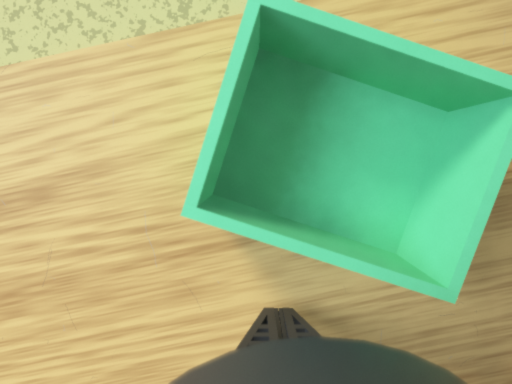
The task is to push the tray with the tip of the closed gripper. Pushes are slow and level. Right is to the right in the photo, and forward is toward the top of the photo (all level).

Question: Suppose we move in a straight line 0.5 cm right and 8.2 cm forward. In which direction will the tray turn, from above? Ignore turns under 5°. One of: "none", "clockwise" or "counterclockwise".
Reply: clockwise

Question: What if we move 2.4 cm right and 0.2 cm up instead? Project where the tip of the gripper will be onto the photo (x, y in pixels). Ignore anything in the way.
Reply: (335, 317)
